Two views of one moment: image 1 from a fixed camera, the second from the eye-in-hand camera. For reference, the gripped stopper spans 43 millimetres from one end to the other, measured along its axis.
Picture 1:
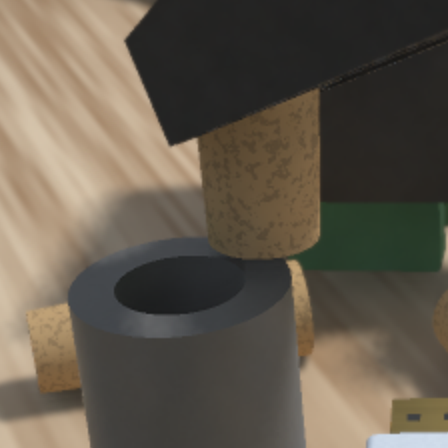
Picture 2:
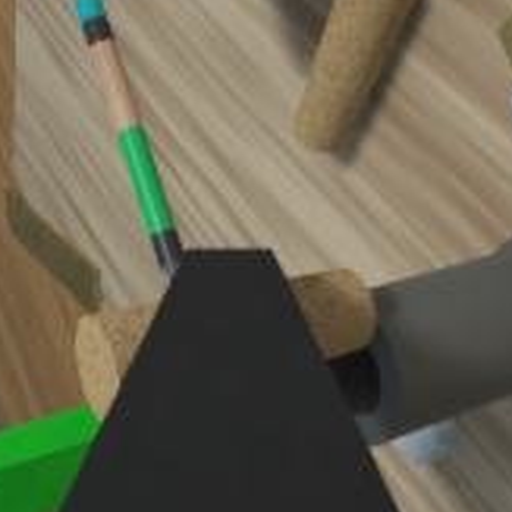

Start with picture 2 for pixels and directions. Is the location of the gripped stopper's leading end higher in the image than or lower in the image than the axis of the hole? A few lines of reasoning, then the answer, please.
Tip at (349, 309), hole at (352, 372)
Gap along the axis ≈ 1.7 mm
Pushed straight in, it lands at (358, 306)
Its miss has a component of 61.3 px up in the image
Scale that way ≈ 6.19 px/mm
Offset = 61.3 / 6.19 = 9.9 mm
Answer: Higher
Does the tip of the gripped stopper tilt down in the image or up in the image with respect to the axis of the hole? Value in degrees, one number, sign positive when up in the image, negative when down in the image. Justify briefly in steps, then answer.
Tip at (349, 309)
30 mm back along its center line: (182, 350)
If it were straight, that would be at (182, 356)
The difference has a component of 6.4 px up in the image
At about 7.01 px/mm, that's 6.4 / 7.01 = 0.9 mm
Its back end leans asin(0.9 / 30) = 2° that way, so its tip points down in the image
Answer: -2
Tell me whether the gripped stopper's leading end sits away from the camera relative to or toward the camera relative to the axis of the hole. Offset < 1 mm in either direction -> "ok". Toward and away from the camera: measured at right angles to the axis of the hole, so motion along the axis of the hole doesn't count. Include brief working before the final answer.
Picture 2: tip at (349, 309), hole at (352, 372)
Picture 1: tip at (264, 236), hole at (179, 284)
Let g be the gap along the axis, d the offset away from picture 2's camera, and s the offset downward in picture 2
s ≈ -9.9 mm
In picture 2 it looks -2.8 mm out along the axis: 0.84 g + 0.55 d + 0.02 s = -2.8
In picture 1 it looks 10.4 mm across the axis (right is positive): -0.93 d - 0.36 s = 10.4
Solving: g = 1.7 mm, d = -7.4 mm
Answer: Toward
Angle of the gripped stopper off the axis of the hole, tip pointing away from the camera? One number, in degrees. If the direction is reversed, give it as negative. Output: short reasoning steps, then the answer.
Tip at (349, 309)
30 mm back along its center line: (182, 350)
If it were straight, that would be at (182, 356)
The difference has a component of 1.9 px toward the camera
At about 2.78 px/mm, that's 1.9 / 2.78 = 0.7 mm
Its back end leans asin(0.7 / 30) = 1° that way, so its tip points away from the camera
Answer: +1
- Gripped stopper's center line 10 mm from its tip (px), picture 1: (259, 155)
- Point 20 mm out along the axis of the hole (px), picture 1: (160, 118)
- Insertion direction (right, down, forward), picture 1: [0.06, 0.87, 0.50]
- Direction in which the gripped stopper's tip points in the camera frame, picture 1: [0.03, 0.88, 0.47]
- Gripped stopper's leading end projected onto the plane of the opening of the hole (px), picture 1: (265, 249)
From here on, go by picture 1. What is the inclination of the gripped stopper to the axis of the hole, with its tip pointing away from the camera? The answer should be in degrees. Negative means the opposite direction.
-1
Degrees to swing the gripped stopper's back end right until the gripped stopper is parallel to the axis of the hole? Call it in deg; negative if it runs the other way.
-2
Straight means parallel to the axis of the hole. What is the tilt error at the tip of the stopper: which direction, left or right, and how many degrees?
Left, 2°
